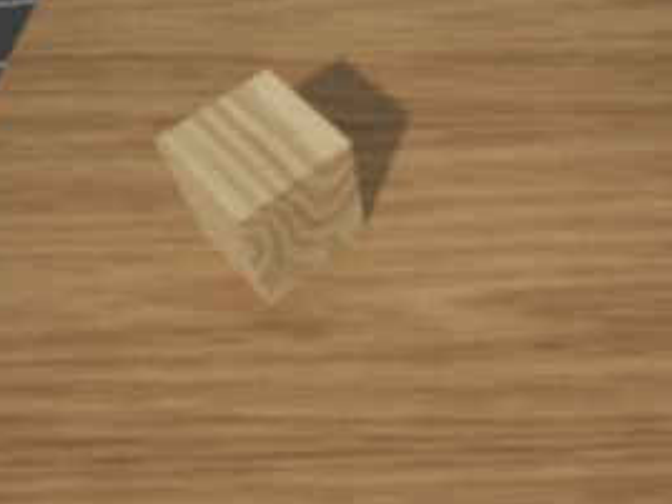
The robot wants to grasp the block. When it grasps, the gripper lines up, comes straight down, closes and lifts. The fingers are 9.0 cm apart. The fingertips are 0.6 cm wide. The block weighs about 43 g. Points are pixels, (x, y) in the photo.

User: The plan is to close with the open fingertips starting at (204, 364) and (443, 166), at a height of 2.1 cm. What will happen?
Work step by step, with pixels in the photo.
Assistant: Way in: clear.
Between the pads: nothing. They close 0.8 cm to the side of it.
Answer: The fingers miss it, and close on air.
